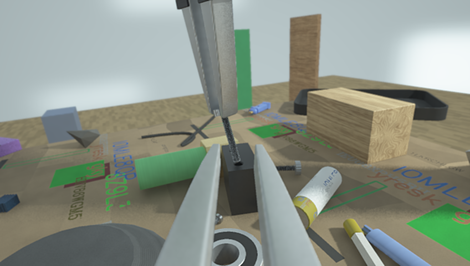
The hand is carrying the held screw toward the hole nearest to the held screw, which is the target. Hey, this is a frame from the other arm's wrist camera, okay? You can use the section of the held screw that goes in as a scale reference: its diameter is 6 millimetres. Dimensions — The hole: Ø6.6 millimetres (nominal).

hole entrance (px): (238, 163)
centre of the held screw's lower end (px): (237, 161)
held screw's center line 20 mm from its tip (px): (230, 137)
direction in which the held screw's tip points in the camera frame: [0.26, 0.95, 0.19]
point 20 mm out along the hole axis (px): (237, 140)
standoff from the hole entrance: 2.7 mm
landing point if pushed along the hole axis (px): (237, 164)
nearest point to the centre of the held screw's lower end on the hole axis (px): (238, 160)
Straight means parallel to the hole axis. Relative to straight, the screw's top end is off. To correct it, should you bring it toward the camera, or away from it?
toward
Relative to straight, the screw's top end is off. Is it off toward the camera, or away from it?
away
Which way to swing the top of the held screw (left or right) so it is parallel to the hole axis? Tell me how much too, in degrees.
right, 12 degrees
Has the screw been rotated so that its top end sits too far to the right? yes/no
no
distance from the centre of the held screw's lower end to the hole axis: 1.3 mm
